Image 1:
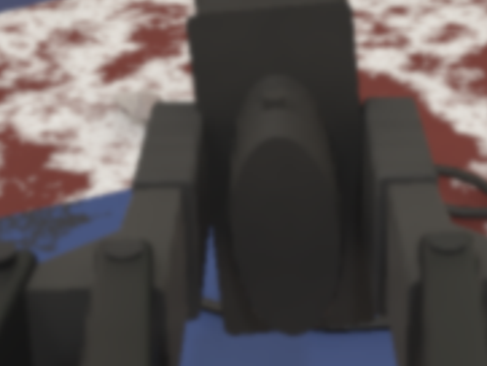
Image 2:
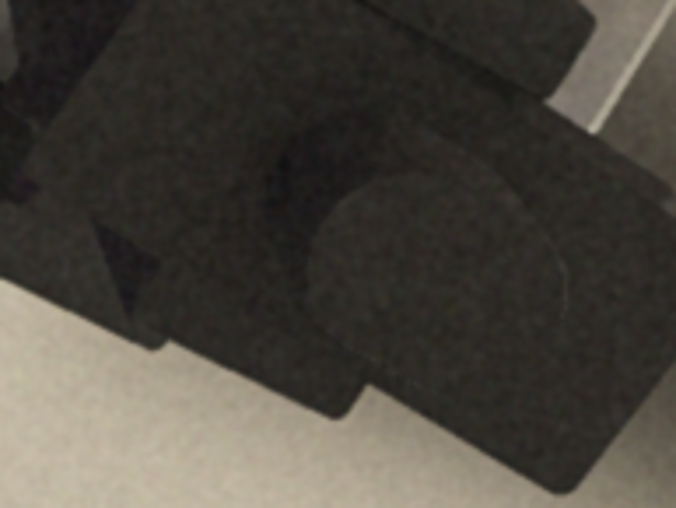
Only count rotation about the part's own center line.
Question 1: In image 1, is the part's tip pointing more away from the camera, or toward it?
Away
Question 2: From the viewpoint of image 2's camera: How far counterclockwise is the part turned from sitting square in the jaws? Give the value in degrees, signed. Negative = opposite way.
-4
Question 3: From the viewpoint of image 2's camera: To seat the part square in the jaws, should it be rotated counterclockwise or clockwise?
Counterclockwise
